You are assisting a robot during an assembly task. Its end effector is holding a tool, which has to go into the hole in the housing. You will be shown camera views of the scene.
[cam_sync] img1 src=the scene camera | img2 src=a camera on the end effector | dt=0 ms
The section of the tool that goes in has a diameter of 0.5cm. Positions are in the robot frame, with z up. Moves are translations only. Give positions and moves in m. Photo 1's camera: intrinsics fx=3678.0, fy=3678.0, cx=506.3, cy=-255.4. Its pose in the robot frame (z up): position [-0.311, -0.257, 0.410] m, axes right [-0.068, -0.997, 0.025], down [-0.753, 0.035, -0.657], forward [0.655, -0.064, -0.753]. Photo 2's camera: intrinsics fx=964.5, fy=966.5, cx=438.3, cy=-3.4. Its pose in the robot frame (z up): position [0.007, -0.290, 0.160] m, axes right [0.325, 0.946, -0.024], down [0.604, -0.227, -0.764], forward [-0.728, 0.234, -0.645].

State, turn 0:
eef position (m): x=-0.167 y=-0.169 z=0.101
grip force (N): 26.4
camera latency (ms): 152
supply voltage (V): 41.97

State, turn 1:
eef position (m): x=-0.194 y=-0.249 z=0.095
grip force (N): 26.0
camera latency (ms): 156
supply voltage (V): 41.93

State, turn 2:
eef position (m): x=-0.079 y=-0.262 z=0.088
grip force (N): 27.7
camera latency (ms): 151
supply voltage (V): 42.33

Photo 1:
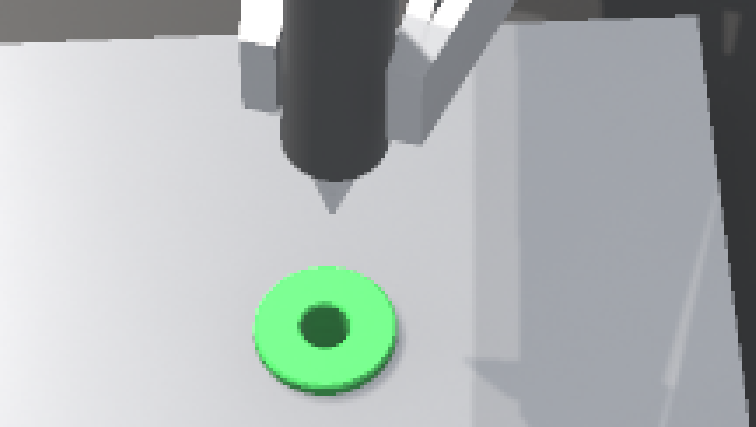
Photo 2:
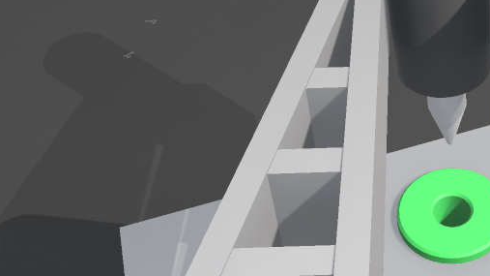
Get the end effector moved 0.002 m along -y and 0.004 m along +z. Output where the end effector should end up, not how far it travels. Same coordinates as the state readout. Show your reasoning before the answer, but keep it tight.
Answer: Now at x=-0.079 y=-0.262 z=0.088
Move by x=0.000 y=-0.002 z=0.004
x: -0.079 + 0.000 = -0.079
y: -0.262 - 0.002 = -0.264
z: 0.088 + 0.004 = 0.092
Answer: x=-0.079 y=-0.264 z=0.092

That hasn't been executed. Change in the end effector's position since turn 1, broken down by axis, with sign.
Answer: x=0.115 y=-0.013 z=-0.007
